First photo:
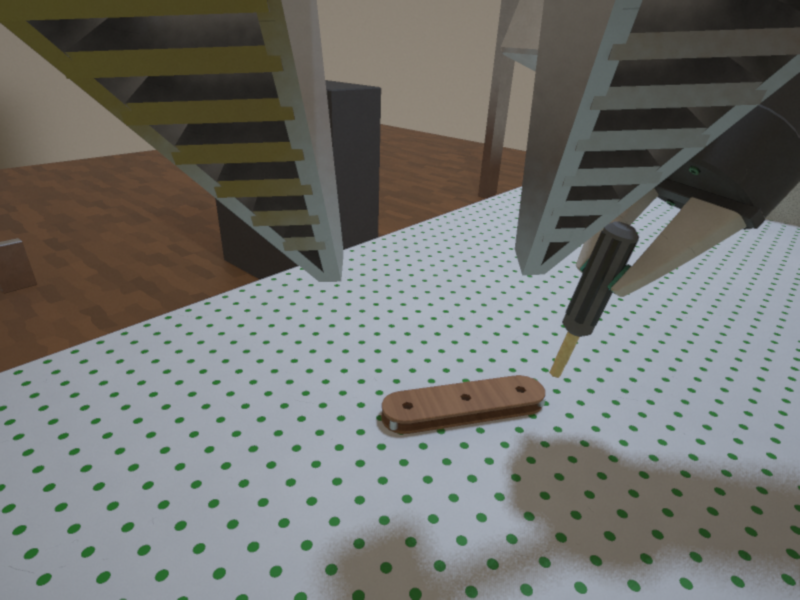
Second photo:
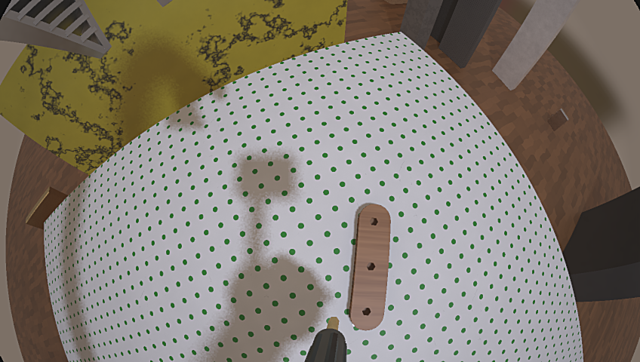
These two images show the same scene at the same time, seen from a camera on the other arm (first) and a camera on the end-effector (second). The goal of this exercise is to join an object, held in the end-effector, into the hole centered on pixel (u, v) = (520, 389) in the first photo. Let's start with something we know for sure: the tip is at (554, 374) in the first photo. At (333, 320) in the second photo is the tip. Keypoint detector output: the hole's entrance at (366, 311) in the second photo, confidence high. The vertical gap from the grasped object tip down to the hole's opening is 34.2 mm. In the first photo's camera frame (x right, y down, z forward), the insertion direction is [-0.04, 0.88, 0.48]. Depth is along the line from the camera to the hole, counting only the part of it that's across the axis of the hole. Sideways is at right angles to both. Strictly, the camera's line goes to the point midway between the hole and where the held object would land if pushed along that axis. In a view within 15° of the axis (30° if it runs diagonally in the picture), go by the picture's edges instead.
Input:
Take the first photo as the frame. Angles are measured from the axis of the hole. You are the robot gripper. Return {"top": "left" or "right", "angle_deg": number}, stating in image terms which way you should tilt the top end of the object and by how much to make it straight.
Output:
{"top": "left", "angle_deg": 9}
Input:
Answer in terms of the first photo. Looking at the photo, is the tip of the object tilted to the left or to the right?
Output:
To the left.
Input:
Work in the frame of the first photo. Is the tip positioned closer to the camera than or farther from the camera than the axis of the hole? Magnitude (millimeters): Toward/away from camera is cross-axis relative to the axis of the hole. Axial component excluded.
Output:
closer, 23 mm
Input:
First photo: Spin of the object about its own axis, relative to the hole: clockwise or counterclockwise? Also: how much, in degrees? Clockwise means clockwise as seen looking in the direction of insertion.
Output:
Can't tell exactly from this view: somewhere between 17° clockwise and 13° counterclockwise. A closer look or another angle would help.
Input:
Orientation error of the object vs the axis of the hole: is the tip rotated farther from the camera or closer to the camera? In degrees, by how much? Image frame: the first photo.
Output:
0°
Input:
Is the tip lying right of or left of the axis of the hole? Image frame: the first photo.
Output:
right
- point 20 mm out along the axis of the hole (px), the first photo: (525, 365)
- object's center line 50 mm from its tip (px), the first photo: (587, 305)
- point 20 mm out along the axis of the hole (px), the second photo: (371, 316)
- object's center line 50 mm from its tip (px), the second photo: (327, 353)
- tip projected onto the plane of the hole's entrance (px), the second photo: (332, 311)
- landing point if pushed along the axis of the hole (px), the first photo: (544, 418)
